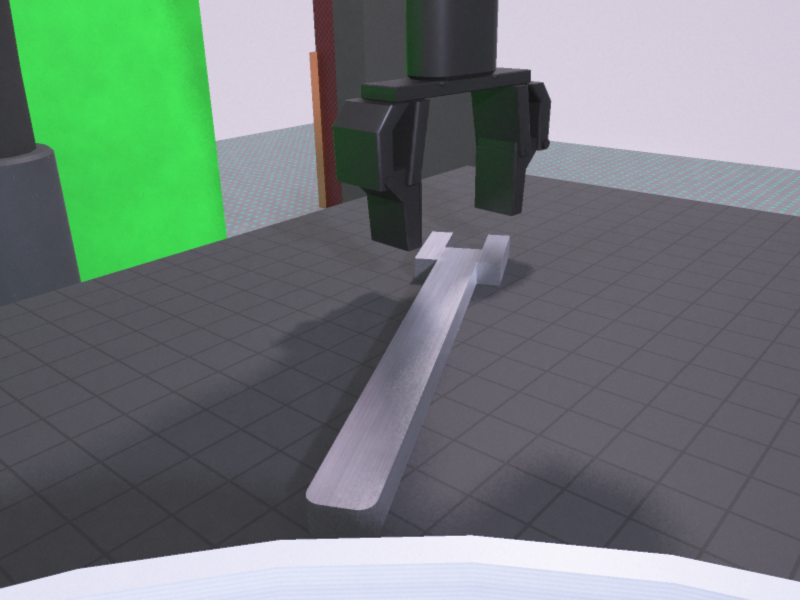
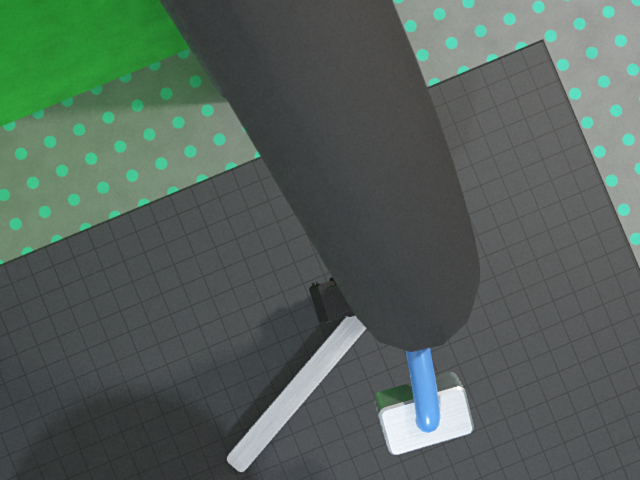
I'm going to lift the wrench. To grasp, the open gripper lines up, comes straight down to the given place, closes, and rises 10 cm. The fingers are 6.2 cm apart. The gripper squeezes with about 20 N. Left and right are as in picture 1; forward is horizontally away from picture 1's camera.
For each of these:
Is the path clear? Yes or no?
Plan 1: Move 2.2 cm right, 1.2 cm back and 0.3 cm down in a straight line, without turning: Yes
